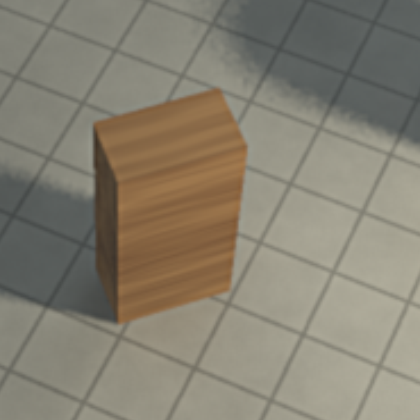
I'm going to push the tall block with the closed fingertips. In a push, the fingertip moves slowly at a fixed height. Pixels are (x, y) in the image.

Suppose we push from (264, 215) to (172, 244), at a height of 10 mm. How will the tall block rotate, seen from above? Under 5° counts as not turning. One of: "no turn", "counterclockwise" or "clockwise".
counterclockwise
